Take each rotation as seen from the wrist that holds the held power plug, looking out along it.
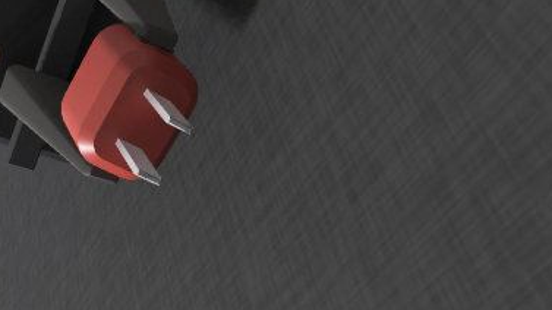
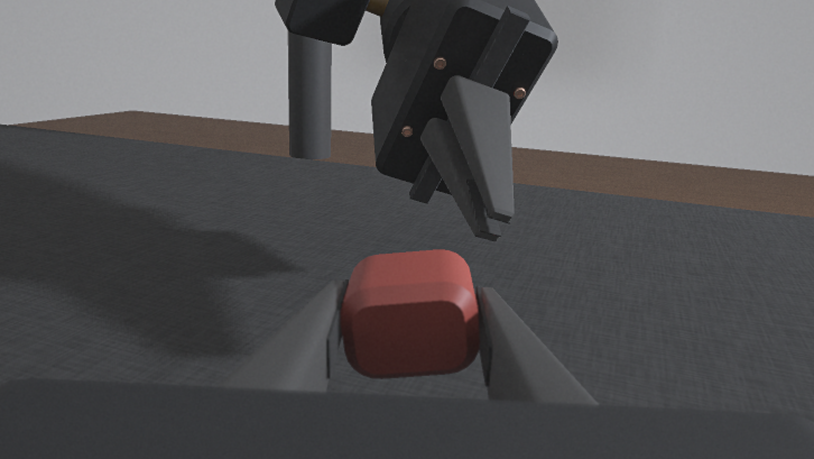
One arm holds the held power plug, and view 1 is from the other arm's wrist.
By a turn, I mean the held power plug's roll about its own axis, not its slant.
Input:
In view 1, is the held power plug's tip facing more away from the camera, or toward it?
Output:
toward

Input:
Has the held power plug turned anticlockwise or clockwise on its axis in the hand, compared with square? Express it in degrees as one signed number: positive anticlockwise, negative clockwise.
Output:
8
